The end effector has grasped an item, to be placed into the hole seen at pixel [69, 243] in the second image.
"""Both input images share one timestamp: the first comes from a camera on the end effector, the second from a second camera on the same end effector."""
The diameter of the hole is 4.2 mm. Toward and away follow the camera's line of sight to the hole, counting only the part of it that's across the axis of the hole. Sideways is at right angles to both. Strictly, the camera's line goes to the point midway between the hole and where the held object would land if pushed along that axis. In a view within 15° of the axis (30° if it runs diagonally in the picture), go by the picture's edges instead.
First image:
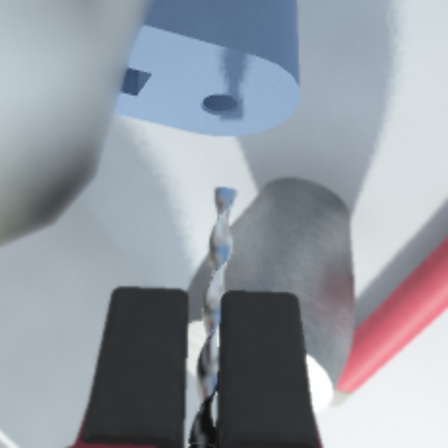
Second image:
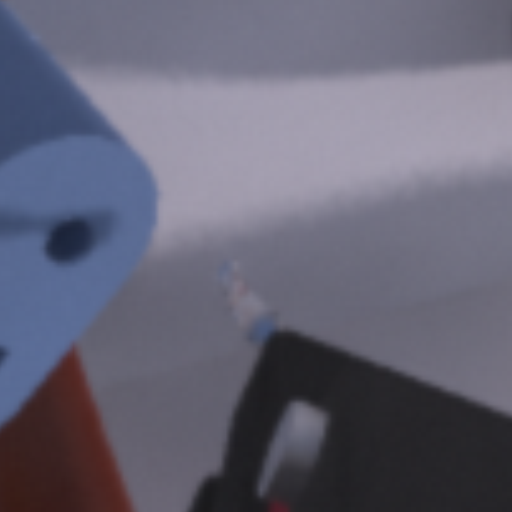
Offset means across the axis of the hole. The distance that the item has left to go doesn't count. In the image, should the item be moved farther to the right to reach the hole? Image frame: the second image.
No
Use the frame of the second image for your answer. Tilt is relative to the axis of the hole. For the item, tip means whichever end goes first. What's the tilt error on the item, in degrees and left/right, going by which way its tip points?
5° right
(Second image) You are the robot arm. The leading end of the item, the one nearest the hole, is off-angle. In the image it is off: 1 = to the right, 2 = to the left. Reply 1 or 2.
1
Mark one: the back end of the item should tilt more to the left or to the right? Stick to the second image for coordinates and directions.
right
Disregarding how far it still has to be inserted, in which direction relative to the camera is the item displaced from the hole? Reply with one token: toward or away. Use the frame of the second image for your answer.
away
